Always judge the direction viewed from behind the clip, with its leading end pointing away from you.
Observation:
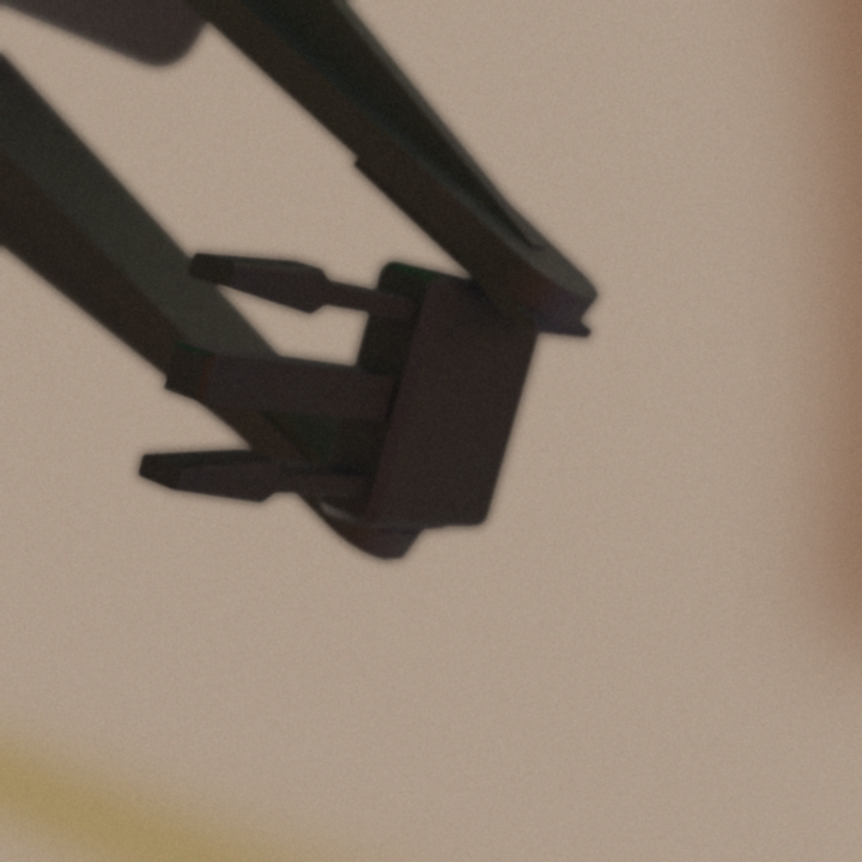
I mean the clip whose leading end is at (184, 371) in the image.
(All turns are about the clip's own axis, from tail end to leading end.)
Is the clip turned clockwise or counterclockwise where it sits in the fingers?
Clockwise

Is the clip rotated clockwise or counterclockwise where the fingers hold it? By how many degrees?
Clockwise, 24°
